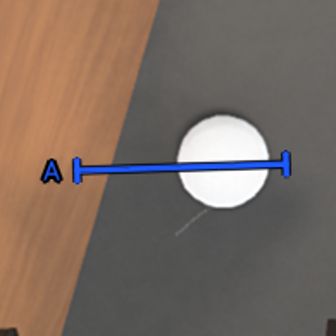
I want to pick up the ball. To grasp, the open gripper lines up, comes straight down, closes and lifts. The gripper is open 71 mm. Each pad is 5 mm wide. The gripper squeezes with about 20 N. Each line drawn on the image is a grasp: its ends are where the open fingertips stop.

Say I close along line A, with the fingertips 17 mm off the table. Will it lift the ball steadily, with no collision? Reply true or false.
true
